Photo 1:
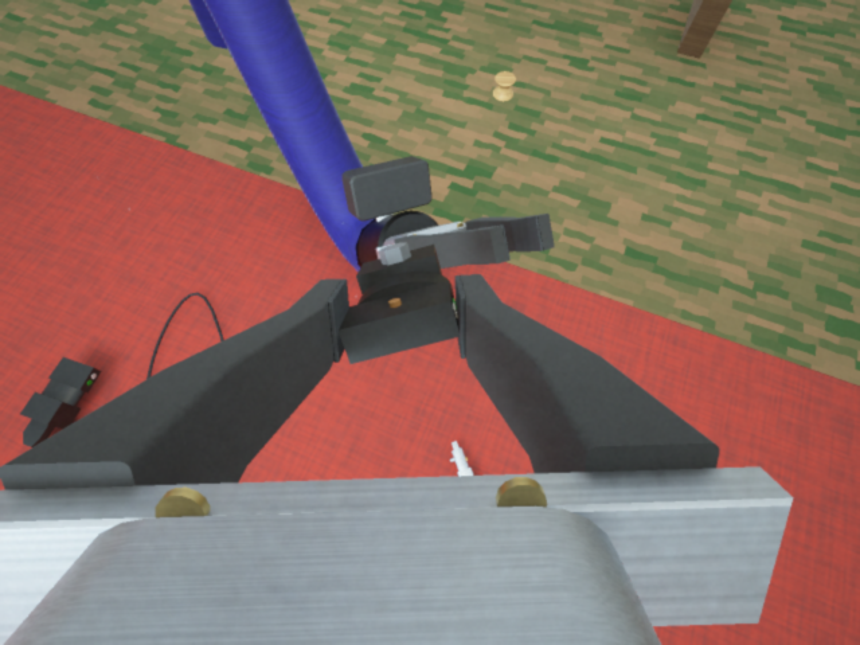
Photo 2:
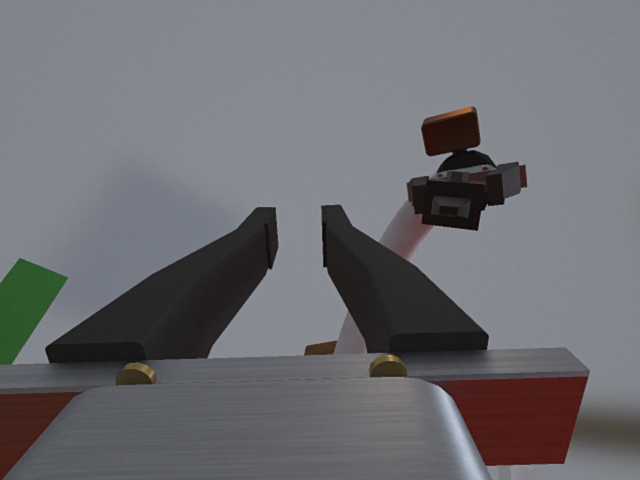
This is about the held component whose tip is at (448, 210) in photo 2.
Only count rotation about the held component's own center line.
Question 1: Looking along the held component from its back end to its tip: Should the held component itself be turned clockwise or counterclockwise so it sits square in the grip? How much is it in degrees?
13° clockwise
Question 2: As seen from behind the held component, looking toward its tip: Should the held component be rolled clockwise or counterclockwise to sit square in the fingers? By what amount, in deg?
13° clockwise
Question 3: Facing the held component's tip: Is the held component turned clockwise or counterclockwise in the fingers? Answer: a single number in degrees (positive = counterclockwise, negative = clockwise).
-13
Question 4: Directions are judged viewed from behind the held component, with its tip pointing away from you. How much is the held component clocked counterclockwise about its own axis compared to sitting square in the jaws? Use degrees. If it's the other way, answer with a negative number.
13
